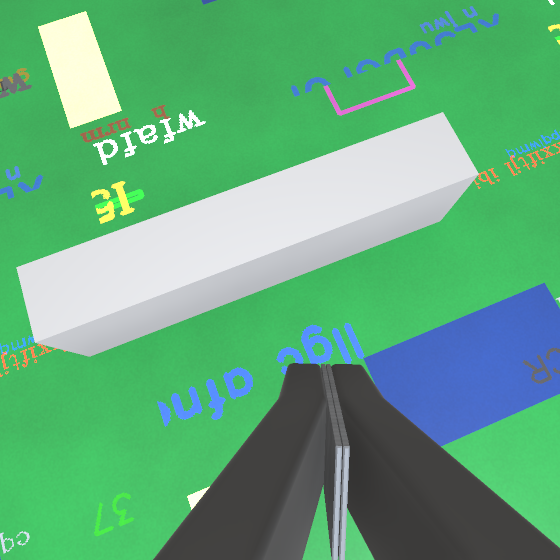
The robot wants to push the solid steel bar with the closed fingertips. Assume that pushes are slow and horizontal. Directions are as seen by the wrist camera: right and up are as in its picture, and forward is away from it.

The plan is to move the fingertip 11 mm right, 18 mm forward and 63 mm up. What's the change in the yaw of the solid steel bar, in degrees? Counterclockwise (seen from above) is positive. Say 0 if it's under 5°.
24

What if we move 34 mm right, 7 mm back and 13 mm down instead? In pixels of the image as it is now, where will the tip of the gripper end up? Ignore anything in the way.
(457, 462)
